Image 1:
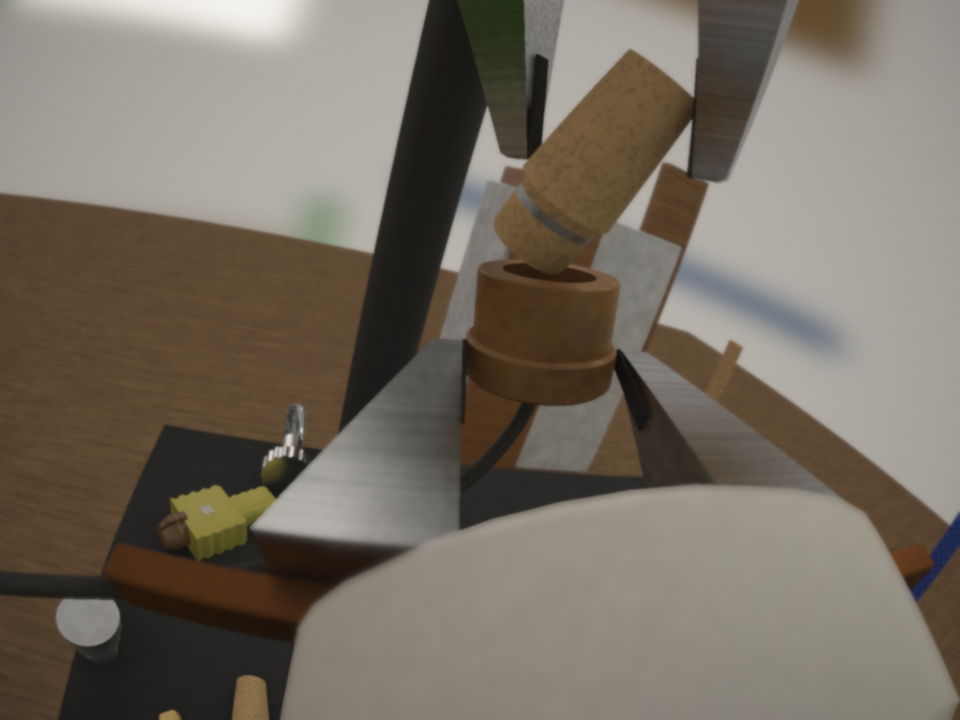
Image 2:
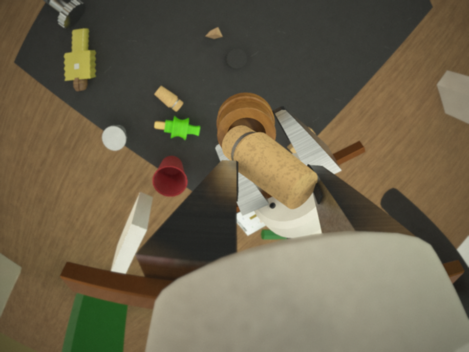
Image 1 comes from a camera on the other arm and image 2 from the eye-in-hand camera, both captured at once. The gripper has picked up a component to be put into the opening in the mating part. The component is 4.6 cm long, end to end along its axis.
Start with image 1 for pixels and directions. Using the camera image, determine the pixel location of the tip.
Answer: [528, 245]
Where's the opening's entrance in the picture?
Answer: [549, 272]
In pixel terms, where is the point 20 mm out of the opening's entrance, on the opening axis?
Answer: [559, 180]
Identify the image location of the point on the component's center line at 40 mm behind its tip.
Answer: [647, 99]
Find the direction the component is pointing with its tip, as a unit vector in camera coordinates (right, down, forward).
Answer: [-0.53, 0.62, 0.58]
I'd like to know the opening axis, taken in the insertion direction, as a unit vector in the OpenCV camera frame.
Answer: [-0.07, 0.93, 0.36]
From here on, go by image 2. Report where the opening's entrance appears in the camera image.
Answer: [246, 135]
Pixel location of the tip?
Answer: [236, 141]
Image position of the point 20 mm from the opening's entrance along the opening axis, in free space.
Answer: [248, 154]
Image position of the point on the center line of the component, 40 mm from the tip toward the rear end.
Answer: [292, 183]
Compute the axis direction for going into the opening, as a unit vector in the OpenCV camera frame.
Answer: [0.01, -0.58, 0.81]
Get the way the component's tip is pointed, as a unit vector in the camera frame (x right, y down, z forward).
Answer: [-0.56, -0.51, 0.66]
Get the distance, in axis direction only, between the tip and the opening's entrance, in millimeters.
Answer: 5 mm
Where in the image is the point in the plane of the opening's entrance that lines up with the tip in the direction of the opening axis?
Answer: [236, 137]
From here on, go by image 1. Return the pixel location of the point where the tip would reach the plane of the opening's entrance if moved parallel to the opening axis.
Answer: [526, 268]
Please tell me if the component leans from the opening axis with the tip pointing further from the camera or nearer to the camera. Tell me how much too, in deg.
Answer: further, 17°
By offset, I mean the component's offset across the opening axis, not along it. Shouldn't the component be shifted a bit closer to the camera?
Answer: Yes
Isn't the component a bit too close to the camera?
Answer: No
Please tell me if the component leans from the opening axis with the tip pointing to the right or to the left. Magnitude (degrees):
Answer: left, 31°
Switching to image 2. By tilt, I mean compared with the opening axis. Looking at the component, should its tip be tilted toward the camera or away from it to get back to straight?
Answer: away
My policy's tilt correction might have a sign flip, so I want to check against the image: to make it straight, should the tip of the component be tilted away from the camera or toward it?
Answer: The tip should be tilted away from the camera.
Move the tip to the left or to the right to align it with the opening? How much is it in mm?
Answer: right, 5 mm
